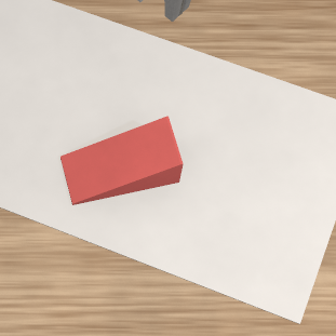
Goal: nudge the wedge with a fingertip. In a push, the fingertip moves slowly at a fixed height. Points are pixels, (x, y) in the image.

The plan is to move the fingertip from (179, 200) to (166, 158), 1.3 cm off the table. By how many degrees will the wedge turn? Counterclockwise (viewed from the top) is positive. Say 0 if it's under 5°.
24

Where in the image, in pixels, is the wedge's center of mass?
(135, 160)

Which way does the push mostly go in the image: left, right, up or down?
up
